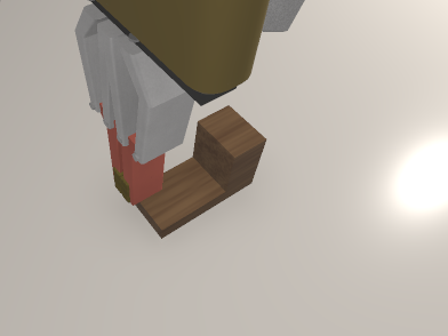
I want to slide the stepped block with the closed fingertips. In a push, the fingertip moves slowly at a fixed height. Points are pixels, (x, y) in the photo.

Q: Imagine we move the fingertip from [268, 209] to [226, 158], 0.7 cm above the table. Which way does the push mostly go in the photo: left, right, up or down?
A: up

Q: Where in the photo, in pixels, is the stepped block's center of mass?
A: [210, 167]

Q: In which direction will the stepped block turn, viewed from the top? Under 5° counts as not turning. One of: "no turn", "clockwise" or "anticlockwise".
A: anticlockwise
